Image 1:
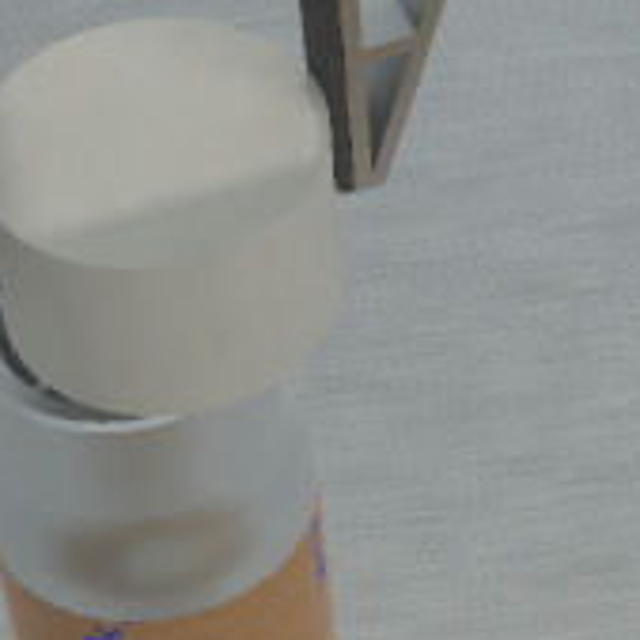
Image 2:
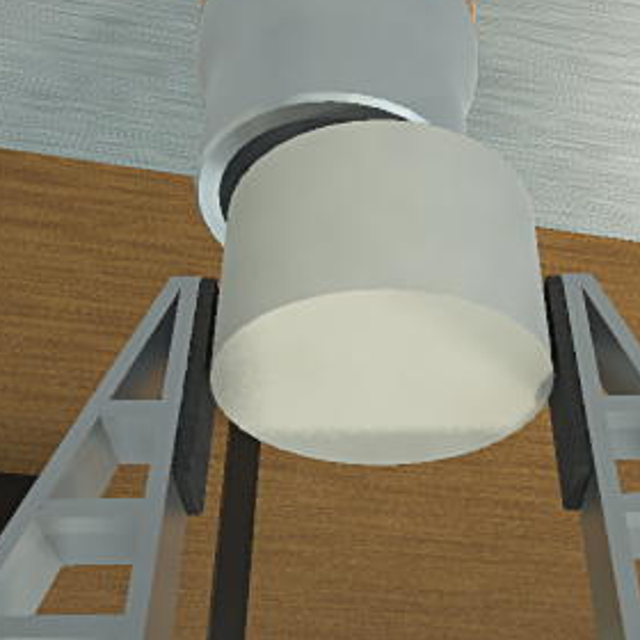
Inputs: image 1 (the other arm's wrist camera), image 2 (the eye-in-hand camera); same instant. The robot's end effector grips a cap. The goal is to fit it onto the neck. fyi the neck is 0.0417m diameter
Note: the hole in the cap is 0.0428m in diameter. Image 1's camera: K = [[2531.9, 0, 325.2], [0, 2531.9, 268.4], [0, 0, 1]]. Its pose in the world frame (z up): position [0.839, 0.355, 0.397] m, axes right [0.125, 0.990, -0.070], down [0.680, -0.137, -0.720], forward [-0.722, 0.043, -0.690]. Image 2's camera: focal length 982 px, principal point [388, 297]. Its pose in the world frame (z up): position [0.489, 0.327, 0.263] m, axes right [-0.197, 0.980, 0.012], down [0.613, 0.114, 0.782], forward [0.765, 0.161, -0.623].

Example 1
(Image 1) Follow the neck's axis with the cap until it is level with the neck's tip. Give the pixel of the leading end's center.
[174, 306]

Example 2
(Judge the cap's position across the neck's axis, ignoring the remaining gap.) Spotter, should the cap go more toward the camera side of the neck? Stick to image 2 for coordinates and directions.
Yes

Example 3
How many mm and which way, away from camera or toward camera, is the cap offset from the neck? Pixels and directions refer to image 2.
1.4 mm away from the camera.

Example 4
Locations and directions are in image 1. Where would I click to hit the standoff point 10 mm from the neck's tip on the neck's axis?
[110, 259]

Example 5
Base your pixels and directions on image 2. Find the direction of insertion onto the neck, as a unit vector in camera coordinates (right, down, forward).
[-0.01, -0.78, 0.62]

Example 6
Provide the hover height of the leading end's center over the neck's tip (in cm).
0.35 cm

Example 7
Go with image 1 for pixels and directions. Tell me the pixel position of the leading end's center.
[171, 288]

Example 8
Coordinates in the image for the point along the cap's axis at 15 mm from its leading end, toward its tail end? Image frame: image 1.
[160, 208]

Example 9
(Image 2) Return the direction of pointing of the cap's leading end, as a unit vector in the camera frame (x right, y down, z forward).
[-0.01, -0.81, 0.58]

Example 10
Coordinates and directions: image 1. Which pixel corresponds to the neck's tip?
[120, 313]

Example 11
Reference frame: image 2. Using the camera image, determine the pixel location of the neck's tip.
[333, 204]

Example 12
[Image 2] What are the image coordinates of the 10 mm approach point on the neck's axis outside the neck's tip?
[331, 254]

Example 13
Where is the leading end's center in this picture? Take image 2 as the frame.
[380, 228]

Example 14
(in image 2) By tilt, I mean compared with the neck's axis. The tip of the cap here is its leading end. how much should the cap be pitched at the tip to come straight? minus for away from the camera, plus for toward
-2.9°

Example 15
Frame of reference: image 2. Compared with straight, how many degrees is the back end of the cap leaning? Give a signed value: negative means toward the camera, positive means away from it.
+2.9°

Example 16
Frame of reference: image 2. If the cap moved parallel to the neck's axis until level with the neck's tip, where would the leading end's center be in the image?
[380, 211]

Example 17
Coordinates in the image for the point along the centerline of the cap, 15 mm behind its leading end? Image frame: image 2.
[381, 311]
